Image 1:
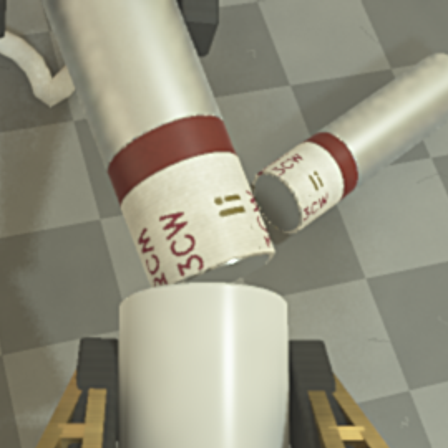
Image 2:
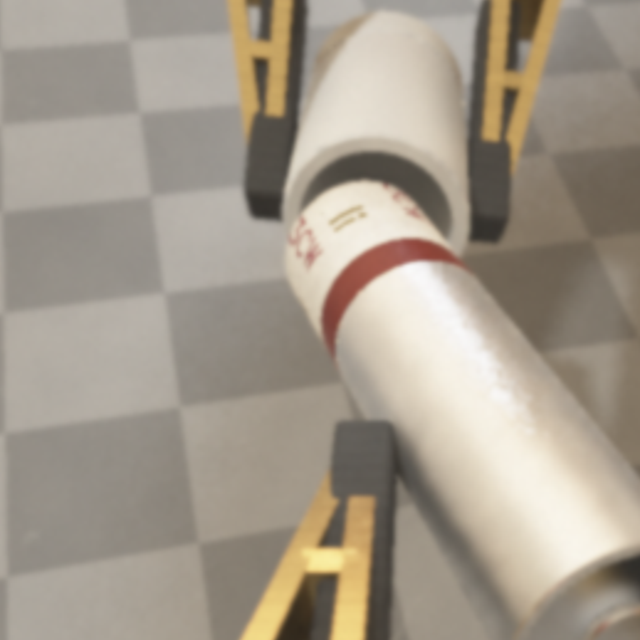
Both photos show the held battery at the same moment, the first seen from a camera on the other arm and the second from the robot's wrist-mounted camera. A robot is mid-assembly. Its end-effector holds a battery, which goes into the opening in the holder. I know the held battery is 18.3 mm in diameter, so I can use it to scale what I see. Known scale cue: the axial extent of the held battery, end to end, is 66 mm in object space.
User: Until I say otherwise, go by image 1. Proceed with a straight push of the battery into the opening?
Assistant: No. Tilt the battery's tail end 21° right and 6° away from the camera, pivoting on its tip. Move the battery 1.9 mm left and 1.8 mm towards the camera. Then slide it straight in.
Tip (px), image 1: (215, 279)
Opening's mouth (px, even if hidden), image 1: (202, 305)
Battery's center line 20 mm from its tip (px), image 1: (166, 153)
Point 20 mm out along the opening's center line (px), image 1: (202, 171)
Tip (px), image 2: (357, 251)
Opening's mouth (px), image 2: (376, 224)
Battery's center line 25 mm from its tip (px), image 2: (431, 360)
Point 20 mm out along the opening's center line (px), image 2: (369, 314)
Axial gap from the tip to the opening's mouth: 4.4 mm
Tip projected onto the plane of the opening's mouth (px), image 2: (359, 233)
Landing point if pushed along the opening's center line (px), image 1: (216, 309)
